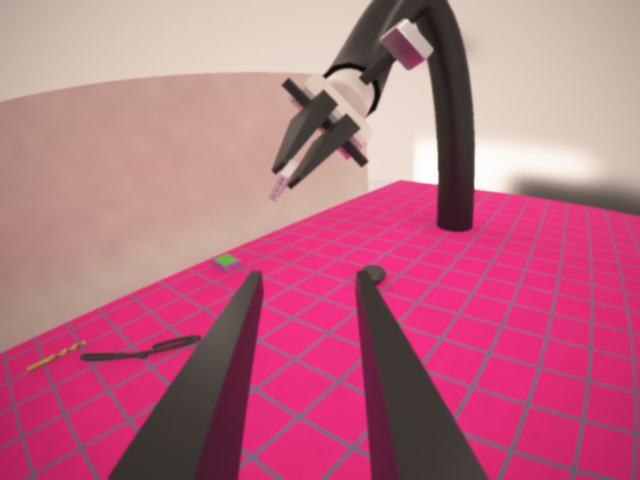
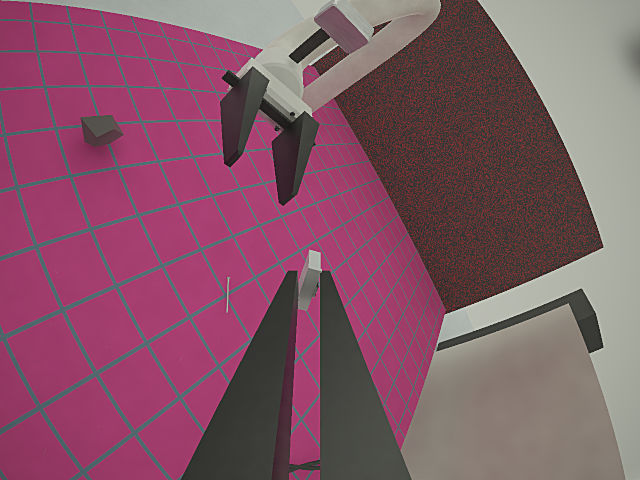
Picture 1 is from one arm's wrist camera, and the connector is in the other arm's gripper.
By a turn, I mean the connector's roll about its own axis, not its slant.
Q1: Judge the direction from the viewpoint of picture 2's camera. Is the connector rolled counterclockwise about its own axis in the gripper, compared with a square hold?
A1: No
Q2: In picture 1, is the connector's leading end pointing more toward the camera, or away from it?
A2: Toward
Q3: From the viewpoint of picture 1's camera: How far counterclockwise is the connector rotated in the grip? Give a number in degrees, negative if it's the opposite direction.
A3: 18
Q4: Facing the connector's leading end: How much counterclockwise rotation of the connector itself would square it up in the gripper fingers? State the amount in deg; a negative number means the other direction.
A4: -18
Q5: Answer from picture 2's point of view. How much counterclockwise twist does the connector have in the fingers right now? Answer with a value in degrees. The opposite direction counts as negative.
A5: -18
